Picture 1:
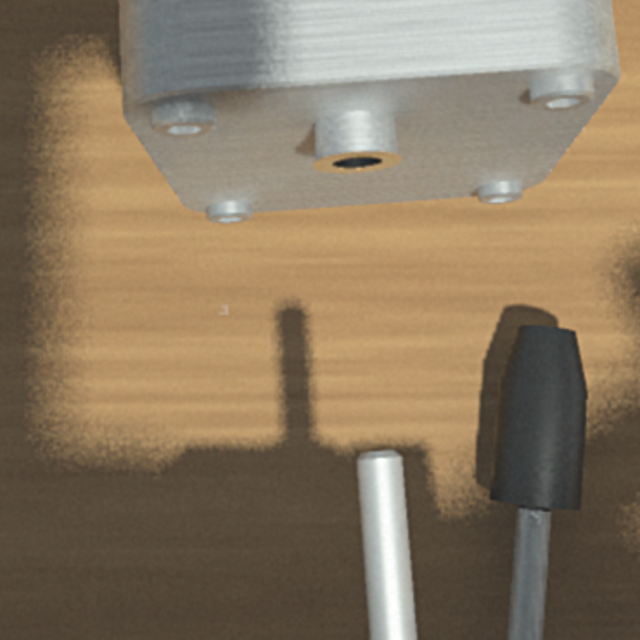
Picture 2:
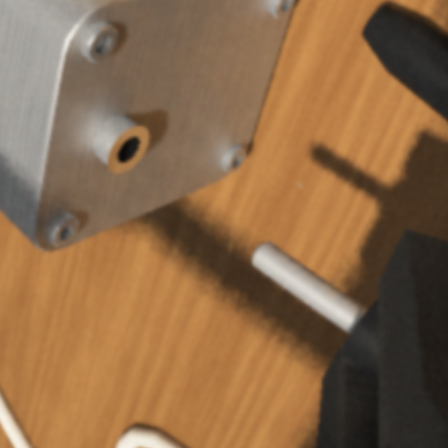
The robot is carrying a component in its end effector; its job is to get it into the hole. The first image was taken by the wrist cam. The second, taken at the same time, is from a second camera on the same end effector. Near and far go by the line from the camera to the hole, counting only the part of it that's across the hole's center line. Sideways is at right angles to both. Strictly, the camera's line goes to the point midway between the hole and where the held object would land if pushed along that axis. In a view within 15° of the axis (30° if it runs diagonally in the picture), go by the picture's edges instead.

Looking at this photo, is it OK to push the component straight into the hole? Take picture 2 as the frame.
Yes. It's lined up and straight, so push it straight in.
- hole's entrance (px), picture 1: x=357, y=162
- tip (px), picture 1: x=378, y=451
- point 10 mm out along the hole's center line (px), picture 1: x=365, y=268
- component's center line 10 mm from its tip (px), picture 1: x=387, y=570
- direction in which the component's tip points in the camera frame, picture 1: [-0.07, -0.97, 0.23]
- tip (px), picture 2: x=259, y=251
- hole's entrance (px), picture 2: x=128, y=149
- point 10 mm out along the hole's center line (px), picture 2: x=175, y=186
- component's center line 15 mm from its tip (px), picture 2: x=347, y=313
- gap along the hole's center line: 26 mm
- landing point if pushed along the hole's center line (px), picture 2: x=127, y=150
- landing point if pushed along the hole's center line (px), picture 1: x=355, y=161
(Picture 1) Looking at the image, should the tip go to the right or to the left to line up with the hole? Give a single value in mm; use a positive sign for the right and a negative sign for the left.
0
